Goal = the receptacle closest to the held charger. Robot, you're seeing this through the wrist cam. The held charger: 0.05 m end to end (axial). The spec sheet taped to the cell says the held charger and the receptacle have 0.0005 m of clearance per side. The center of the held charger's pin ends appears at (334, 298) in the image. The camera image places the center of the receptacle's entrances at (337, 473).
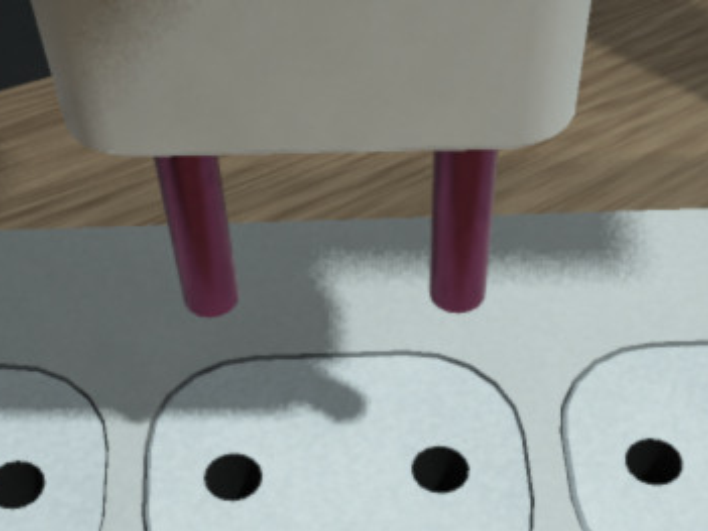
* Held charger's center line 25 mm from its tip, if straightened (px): (330, 8)
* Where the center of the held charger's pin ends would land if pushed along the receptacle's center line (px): (336, 461)
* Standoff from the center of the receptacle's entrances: 21 mm

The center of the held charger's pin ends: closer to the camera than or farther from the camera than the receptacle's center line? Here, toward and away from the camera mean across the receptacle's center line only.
Farther

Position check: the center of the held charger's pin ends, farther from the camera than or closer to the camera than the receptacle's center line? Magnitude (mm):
Farther, 1 mm
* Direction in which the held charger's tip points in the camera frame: [0.03, 0.48, 0.87]
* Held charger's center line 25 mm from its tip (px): (316, 10)

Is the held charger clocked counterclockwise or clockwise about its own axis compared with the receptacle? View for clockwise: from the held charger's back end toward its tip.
Clockwise

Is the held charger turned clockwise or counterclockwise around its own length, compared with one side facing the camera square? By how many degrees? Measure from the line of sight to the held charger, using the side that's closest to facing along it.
Clockwise, 3 degrees
